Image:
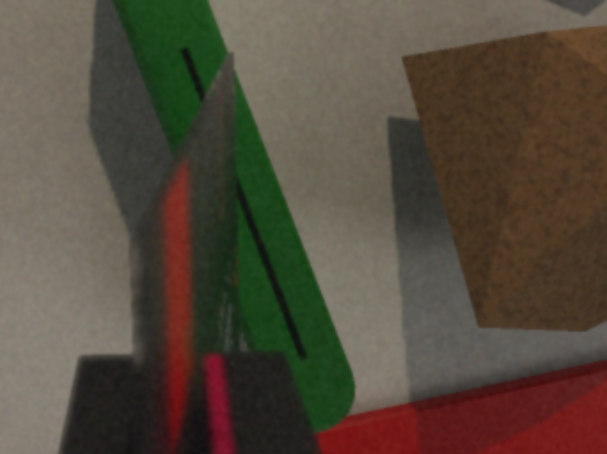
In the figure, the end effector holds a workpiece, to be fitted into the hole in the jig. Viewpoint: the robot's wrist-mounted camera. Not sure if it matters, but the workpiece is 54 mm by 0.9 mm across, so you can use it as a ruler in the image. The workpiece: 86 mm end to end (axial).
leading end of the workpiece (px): [234, 228]
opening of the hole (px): [243, 204]
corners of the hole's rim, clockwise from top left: [182, 56], [189, 53], [305, 352], [298, 355]
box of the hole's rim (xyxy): [182, 53, 305, 355]
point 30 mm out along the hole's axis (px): [275, 245]
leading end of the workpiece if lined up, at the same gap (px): [251, 214]
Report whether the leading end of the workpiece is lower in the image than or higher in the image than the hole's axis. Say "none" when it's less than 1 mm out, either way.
lower
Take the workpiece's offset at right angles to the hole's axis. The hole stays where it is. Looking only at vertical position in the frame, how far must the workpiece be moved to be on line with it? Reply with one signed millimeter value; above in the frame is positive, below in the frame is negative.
+2 mm
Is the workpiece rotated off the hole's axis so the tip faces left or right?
right
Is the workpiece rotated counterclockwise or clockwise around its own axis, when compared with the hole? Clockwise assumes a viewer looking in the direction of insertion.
clockwise
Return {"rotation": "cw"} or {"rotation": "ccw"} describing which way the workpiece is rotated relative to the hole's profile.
{"rotation": "cw"}
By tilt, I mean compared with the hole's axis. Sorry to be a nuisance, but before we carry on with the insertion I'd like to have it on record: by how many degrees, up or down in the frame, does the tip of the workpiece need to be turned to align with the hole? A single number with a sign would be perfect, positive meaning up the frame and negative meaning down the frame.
-6°
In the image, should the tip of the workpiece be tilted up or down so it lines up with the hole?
down
